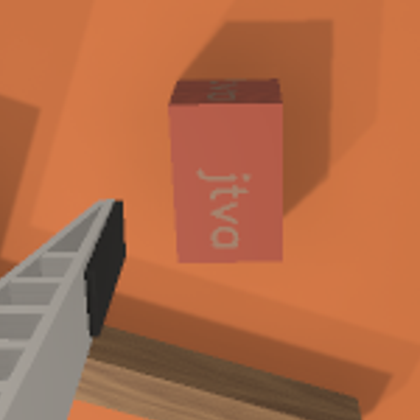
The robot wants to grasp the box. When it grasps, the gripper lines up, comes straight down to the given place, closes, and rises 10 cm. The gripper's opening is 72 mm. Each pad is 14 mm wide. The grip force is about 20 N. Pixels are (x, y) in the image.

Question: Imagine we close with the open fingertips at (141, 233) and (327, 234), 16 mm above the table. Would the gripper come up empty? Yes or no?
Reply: No
